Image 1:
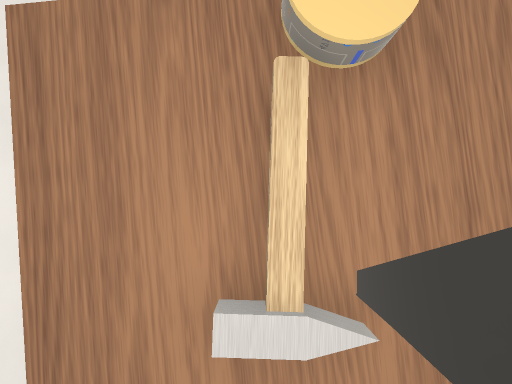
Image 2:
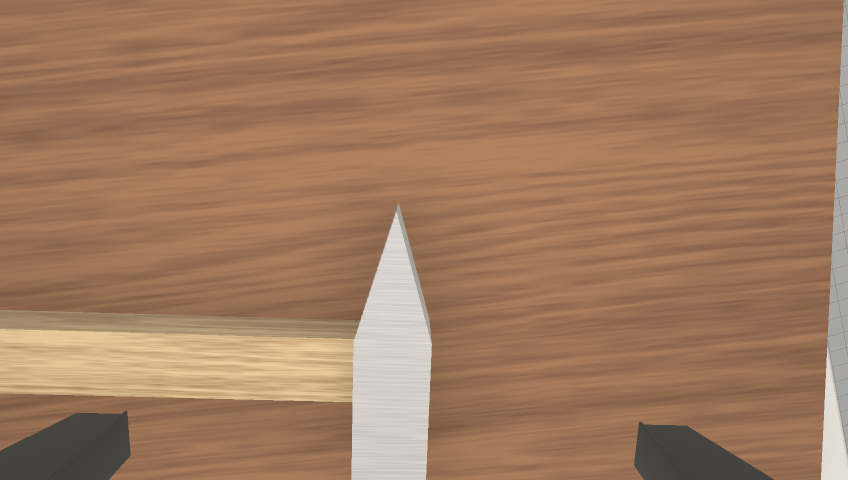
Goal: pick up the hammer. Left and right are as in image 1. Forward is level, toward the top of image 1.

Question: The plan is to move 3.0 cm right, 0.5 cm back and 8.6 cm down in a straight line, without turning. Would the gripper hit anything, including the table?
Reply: No.
